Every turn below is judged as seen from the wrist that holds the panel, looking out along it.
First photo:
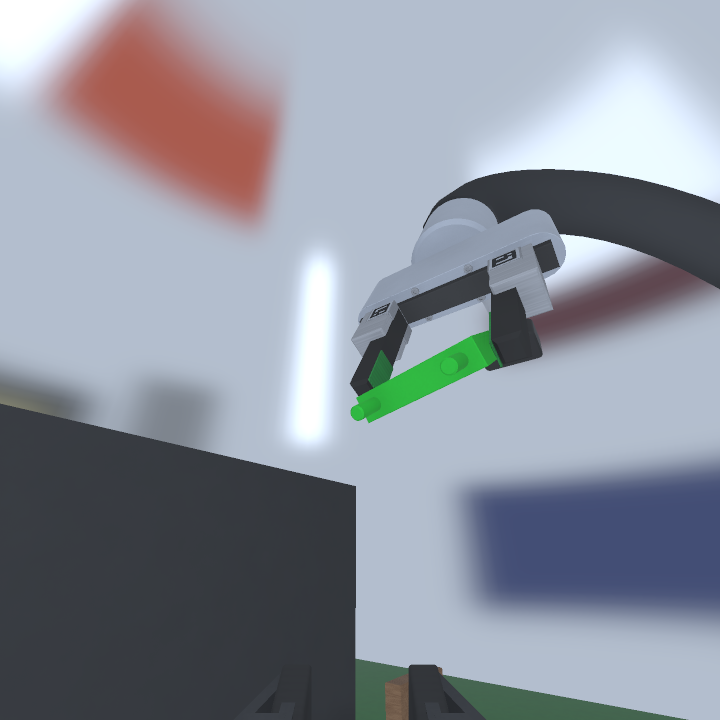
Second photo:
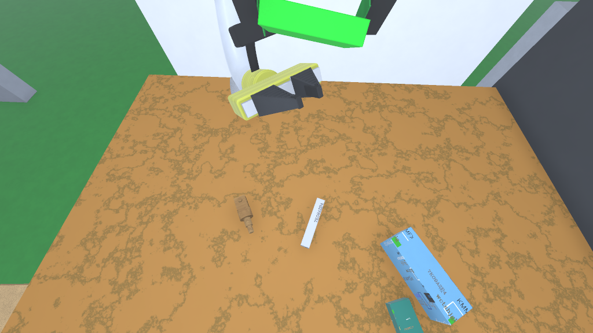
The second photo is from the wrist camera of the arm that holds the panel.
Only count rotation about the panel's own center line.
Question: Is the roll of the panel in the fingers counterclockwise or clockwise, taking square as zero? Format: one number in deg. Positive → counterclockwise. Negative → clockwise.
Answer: -10

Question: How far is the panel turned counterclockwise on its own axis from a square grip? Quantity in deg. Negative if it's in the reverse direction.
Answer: -10
